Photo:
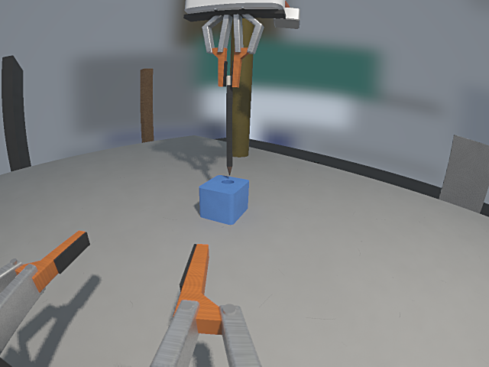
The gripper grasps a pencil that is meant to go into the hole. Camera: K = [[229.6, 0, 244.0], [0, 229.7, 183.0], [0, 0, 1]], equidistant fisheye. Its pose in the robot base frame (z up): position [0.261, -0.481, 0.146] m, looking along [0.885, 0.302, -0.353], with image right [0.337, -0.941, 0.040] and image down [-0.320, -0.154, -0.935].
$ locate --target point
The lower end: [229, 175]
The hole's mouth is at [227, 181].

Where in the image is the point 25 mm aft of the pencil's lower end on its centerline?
[229, 156]

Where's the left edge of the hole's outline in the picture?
[221, 181]

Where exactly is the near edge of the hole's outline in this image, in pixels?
[227, 183]

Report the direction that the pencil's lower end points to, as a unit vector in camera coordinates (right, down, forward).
[-0.01, 0.96, 0.27]

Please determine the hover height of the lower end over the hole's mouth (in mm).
6.1

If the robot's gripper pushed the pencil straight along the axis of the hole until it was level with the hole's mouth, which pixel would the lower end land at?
[229, 179]

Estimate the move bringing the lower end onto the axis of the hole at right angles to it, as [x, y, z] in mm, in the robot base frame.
[-6.4, -0.2, 0.0]

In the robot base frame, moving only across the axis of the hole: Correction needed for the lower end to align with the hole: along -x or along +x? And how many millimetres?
Hard to tell from this view: somewhere between 10.0 mm -x and 2.0 mm +x. I'd look again from closer, or from another side.

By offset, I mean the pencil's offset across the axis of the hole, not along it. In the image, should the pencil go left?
Yes

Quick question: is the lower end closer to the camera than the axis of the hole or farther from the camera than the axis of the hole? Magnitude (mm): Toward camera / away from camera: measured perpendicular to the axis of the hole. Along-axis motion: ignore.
Hard to tell from this view: probably between 2.0 mm closer and 14.0 mm farther. I'd look again from closer, or from another side.

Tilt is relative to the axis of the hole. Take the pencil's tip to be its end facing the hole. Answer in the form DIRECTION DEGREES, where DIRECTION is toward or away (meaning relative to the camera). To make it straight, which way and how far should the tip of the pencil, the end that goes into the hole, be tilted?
away 5

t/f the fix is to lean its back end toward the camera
true

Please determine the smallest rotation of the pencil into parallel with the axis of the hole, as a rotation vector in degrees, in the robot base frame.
[3, -4, 0]

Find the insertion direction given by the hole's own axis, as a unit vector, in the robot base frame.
[0.00, 0.00, -1.00]

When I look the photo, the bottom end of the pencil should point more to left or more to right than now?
left
